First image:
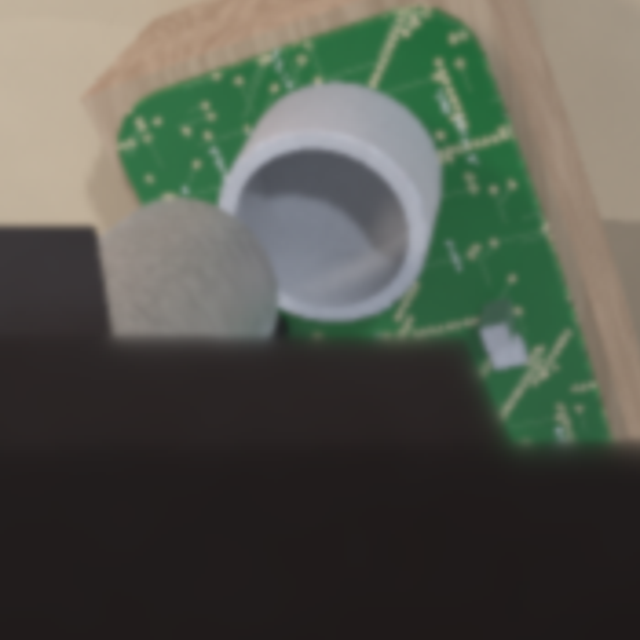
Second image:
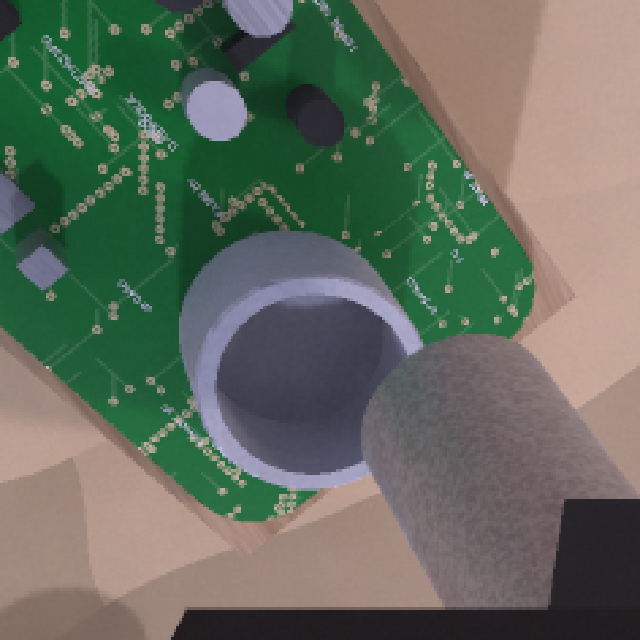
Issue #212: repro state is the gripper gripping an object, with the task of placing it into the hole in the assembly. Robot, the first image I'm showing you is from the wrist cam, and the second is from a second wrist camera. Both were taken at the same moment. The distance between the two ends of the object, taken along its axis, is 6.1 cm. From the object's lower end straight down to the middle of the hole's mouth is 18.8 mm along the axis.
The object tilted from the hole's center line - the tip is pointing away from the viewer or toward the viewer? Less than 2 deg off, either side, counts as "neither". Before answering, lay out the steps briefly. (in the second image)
If it were straight, the object would be seen about 30° from end-on
It's seen about 41° from end-on
Its back end leans 41 - 30 = 11° away from the viewer, so its tip points toward the viewer
Answer: toward

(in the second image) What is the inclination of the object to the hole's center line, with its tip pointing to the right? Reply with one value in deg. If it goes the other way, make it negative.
-1
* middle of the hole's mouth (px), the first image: (321, 230)
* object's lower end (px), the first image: (187, 289)
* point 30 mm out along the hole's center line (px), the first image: (269, 355)
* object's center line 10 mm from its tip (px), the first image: (158, 317)
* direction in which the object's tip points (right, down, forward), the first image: [0.46, -0.37, 0.80]
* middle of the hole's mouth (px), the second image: (317, 387)
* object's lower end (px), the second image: (458, 422)
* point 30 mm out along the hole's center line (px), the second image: (372, 502)
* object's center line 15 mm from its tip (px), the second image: (510, 501)
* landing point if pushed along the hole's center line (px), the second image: (417, 358)
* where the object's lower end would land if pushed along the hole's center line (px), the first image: (227, 218)

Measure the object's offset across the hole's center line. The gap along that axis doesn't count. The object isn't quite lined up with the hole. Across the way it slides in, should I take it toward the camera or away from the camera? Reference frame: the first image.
toward

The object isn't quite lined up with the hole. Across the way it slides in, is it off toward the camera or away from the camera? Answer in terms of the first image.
away
